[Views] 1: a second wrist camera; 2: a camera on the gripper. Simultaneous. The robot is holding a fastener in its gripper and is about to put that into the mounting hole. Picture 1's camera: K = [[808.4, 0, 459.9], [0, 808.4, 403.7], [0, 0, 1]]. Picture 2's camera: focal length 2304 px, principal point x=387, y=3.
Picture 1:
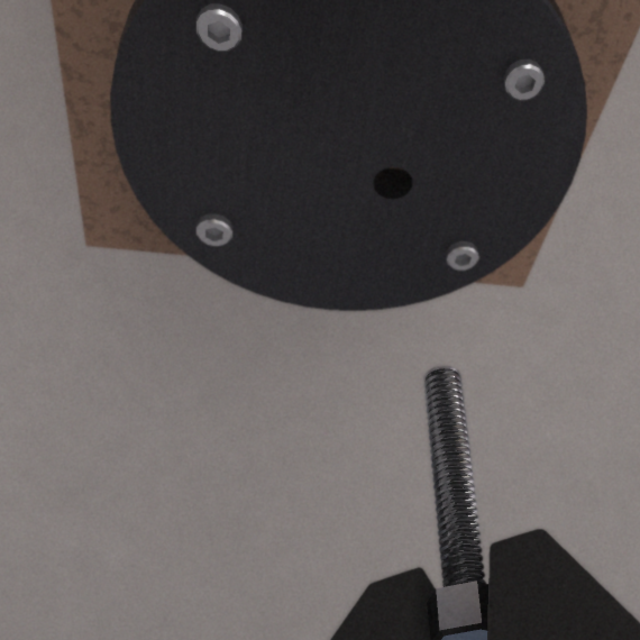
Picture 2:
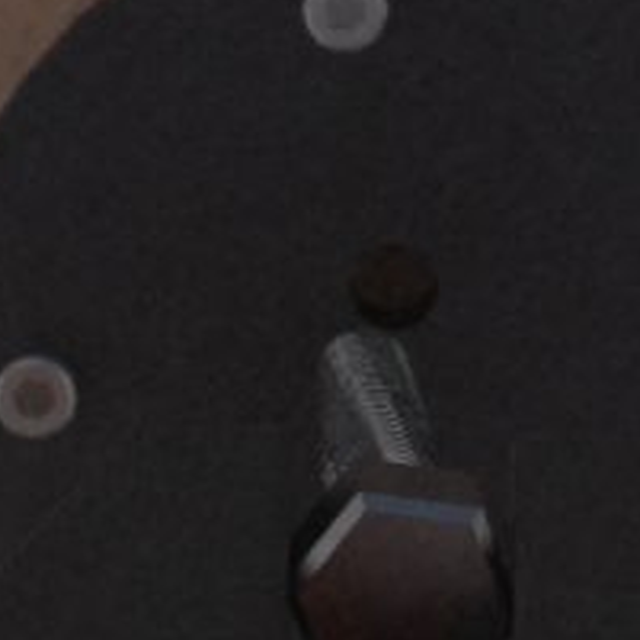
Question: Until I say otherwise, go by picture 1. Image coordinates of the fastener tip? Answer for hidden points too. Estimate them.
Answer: x=442, y=375
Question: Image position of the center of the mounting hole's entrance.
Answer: x=393, y=183
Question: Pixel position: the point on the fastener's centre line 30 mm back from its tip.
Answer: x=466, y=600
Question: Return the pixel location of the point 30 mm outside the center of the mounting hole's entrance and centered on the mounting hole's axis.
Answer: x=410, y=334
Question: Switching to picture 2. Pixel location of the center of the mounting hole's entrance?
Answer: x=394, y=286
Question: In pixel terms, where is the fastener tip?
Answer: x=363, y=375
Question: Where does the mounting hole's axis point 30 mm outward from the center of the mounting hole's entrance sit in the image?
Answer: x=404, y=417
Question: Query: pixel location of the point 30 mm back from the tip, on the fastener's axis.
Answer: x=397, y=567
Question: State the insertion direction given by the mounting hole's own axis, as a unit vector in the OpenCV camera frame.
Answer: [-0.02, -0.11, 0.99]
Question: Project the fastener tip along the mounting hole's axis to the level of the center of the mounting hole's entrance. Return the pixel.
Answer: x=361, y=231
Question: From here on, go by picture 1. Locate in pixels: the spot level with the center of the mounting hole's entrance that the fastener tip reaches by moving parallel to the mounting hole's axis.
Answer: x=417, y=194
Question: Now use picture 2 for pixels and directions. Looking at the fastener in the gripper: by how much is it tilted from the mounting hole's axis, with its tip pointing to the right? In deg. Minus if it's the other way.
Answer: -2
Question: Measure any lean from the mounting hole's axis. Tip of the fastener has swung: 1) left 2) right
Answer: 1
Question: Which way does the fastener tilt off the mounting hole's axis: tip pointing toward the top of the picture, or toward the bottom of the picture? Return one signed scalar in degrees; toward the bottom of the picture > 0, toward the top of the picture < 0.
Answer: 1
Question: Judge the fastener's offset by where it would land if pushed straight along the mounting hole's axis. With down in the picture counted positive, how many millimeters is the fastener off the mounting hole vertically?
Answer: -3.7 mm
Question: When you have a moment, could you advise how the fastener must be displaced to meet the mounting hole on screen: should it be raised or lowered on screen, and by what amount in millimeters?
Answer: Lowered, 3.7 mm
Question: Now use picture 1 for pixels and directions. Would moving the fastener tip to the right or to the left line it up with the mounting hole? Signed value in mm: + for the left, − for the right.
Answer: 3.4
